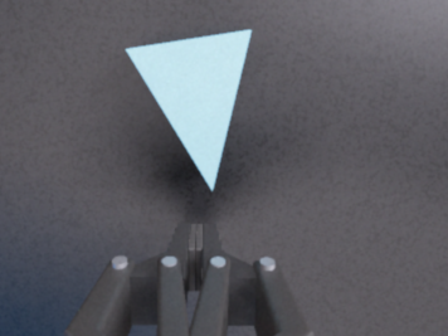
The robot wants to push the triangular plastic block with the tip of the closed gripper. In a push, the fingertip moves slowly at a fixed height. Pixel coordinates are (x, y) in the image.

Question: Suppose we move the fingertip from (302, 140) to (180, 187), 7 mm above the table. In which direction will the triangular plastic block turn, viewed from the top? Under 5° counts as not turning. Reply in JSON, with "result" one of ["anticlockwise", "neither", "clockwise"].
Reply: {"result": "clockwise"}
